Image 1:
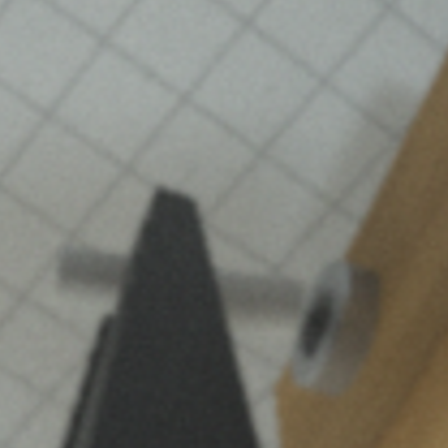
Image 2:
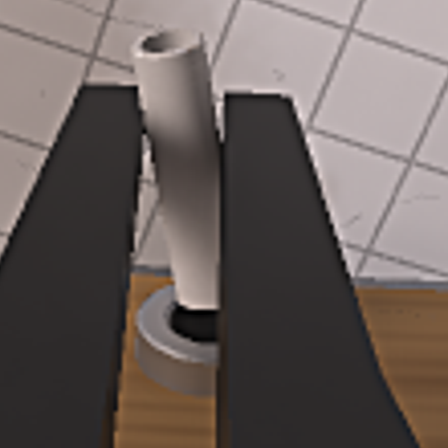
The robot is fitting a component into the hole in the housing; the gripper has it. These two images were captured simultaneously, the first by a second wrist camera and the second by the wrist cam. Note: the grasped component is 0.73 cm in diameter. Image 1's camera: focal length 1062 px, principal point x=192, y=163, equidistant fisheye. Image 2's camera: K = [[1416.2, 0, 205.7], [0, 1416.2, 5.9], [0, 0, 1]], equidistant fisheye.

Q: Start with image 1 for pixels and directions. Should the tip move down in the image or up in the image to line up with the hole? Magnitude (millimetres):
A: Down, 1 mm

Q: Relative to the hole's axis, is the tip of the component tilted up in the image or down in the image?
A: Up

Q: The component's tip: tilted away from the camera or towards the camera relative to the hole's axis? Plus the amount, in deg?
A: Towards, 8 degrees

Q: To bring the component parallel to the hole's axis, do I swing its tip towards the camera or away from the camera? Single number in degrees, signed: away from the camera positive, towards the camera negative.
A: 8
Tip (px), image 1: x=296, y=310
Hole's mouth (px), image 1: x=316, y=321
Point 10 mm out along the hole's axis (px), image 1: x=239, y=296
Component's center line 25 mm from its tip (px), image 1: x=90, y=279
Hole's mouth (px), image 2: x=211, y=317
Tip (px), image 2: x=211, y=291
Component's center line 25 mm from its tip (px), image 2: x=173, y=77
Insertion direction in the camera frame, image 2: [-0.06, 0.93, 0.36]
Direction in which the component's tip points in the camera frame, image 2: [0.15, 0.93, 0.33]
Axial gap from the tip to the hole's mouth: 2 mm
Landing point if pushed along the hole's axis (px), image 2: x=209, y=309
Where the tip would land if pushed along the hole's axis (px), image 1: x=314, y=316
